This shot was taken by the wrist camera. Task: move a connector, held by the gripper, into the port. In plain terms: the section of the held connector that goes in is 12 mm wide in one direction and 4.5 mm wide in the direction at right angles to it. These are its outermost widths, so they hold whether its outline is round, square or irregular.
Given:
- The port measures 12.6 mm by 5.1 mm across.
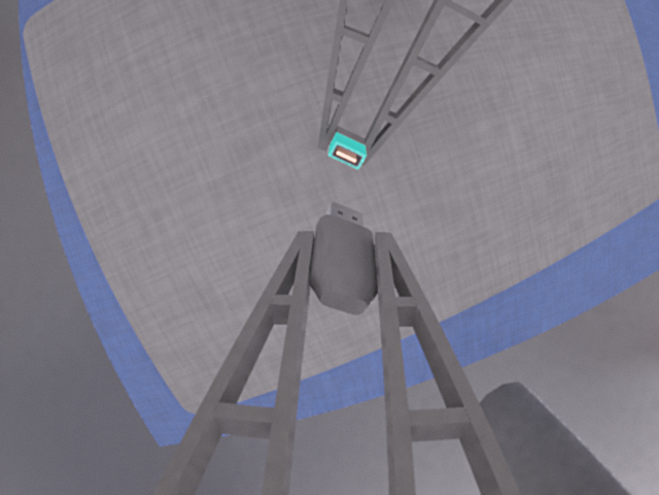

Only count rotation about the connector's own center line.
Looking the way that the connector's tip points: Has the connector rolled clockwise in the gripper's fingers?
yes
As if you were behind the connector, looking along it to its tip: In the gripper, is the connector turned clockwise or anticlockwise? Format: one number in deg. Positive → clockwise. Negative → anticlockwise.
+24
